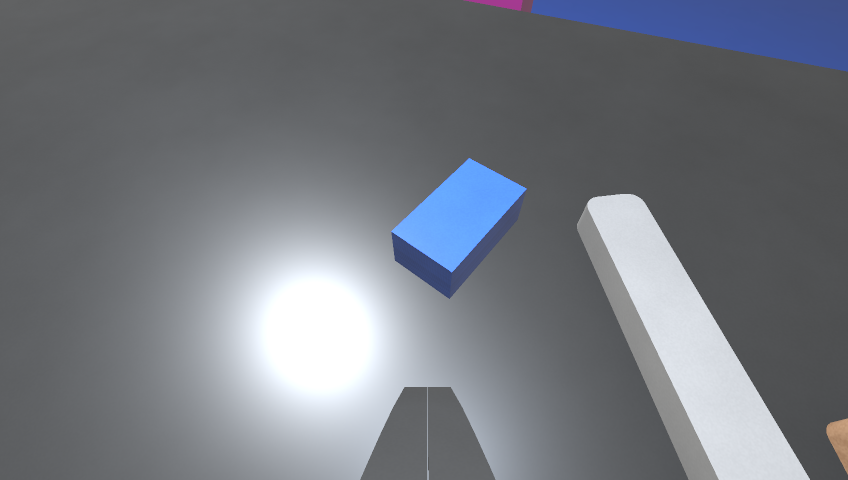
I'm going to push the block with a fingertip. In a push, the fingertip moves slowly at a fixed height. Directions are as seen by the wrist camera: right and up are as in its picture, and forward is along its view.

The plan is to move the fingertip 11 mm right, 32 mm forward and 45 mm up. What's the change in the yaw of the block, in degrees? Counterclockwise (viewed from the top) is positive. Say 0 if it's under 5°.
0
